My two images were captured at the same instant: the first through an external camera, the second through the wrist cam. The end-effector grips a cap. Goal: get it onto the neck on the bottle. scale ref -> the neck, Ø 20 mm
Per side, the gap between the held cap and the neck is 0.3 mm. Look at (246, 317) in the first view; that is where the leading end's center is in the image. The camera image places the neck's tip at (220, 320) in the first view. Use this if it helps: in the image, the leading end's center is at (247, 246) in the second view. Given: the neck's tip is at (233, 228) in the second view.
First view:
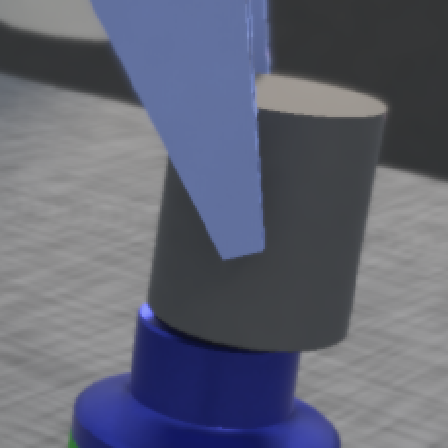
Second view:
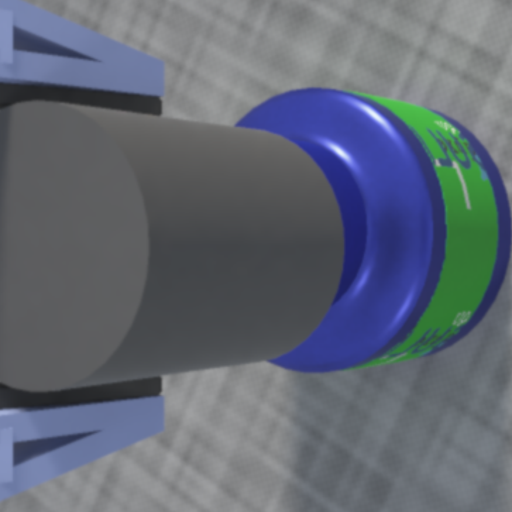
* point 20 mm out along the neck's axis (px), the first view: (243, 159)
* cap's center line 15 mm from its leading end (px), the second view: (141, 246)
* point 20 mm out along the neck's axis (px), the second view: (85, 225)
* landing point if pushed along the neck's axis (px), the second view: (256, 246)
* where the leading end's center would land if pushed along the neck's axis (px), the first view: (244, 329)
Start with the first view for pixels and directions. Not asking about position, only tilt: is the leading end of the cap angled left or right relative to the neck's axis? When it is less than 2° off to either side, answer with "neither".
neither
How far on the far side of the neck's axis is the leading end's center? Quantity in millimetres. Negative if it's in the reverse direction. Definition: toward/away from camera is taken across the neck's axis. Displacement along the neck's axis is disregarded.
-1.8
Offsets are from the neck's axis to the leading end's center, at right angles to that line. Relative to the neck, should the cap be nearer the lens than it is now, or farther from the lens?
Farther
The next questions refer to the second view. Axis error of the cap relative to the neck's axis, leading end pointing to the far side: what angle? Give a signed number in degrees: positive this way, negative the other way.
0.8
